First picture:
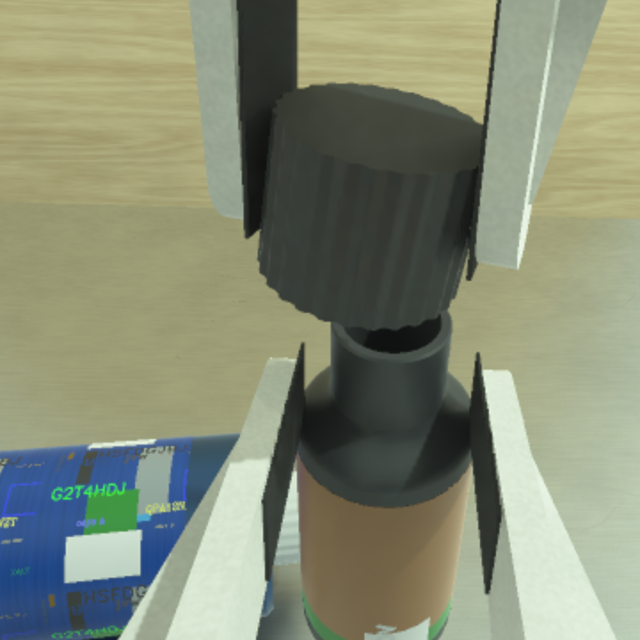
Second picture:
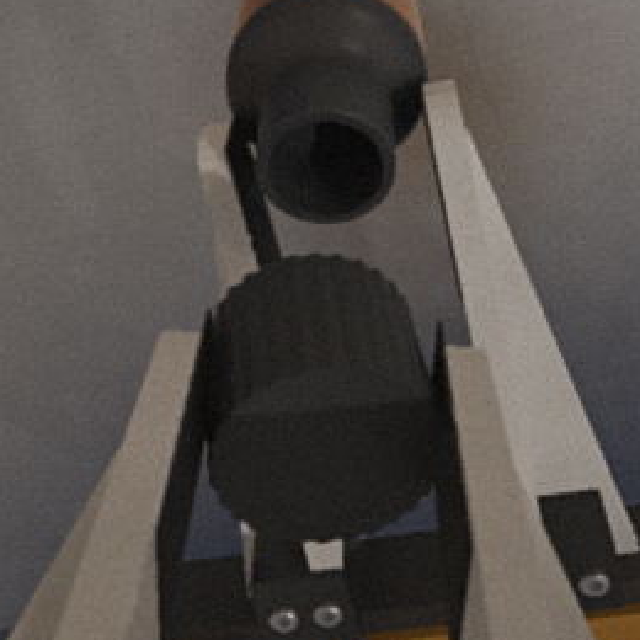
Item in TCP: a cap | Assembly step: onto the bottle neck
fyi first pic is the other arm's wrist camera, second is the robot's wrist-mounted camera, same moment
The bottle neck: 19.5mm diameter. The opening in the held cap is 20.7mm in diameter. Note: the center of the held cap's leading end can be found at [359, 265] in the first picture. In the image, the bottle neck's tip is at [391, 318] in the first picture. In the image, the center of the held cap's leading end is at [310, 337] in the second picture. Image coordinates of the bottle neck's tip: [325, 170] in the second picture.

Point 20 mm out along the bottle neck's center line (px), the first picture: [397, 211]
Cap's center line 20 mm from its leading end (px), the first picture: [385, 124]
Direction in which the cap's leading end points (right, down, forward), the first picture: [-0.18, 0.86, 0.47]
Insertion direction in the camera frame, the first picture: [-0.04, 0.85, 0.52]
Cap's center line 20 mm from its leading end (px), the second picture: [328, 459]
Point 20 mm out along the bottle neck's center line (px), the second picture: [324, 267]
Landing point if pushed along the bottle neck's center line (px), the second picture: [312, 242]
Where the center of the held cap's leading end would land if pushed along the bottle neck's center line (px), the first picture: [357, 371]

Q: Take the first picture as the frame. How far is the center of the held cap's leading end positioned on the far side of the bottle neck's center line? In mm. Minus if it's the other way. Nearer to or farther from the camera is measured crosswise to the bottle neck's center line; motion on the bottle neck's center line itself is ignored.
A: -12.0

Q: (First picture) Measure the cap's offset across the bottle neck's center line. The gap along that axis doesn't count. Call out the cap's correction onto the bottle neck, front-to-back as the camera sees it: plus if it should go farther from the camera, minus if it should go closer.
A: +12.0 mm

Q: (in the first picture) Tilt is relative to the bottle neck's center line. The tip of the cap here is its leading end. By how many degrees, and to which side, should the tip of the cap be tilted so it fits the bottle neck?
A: 8° to the right

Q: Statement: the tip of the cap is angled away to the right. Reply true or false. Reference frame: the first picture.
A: false
